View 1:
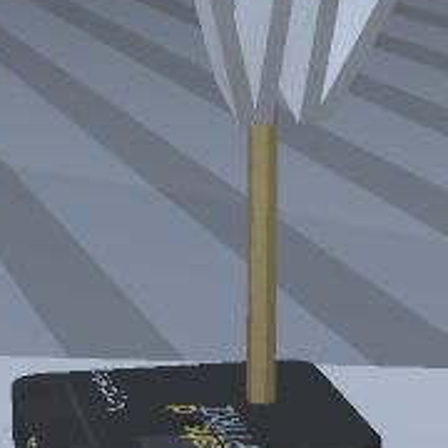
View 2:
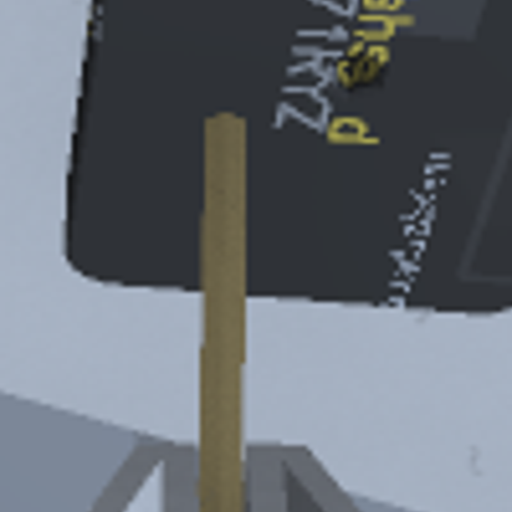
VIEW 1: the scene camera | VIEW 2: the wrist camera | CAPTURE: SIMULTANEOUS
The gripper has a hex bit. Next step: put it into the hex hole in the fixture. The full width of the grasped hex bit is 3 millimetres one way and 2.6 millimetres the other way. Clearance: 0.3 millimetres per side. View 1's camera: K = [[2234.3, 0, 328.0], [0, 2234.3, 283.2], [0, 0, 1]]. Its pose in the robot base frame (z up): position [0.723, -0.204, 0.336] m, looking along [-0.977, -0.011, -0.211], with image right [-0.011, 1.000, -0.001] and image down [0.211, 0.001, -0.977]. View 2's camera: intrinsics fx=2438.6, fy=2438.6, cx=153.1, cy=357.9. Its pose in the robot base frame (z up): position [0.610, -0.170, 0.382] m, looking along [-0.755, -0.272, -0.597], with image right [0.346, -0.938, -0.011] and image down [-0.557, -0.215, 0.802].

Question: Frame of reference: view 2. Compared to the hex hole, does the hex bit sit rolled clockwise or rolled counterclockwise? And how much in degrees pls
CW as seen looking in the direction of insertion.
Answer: Hard to tell from this view: probably between 11° clockwise and 26° counterclockwise. A closer look or another angle would help.
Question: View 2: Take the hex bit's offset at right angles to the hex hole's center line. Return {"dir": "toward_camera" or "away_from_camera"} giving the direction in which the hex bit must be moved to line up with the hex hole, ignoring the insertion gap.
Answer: {"dir": "toward_camera"}
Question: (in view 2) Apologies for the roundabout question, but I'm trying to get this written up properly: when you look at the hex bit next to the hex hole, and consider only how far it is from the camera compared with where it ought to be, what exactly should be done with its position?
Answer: Move it closer to the camera
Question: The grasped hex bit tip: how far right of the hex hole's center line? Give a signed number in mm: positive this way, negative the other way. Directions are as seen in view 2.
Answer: -8.3
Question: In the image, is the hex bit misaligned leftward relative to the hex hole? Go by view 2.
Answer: Yes
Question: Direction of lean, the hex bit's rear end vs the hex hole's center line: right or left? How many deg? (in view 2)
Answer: 1° left
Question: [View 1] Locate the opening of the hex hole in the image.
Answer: (198, 422)
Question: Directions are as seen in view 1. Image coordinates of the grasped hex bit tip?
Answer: (260, 401)
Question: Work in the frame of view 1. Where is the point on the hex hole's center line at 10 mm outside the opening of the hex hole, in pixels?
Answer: (196, 324)
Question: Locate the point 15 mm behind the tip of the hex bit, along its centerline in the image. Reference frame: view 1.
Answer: (261, 258)
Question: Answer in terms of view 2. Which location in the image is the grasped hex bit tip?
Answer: (225, 125)
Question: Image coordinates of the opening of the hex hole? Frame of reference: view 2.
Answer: (354, 75)
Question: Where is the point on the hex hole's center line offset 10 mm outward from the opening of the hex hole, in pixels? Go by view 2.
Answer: (360, 196)
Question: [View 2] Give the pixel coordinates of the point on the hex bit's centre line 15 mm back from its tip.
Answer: (223, 309)
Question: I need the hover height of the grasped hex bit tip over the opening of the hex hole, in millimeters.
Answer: 0.2
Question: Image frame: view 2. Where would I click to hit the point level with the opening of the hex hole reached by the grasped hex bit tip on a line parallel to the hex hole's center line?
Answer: (225, 123)
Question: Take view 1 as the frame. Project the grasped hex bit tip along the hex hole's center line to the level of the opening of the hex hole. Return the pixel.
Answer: (260, 403)
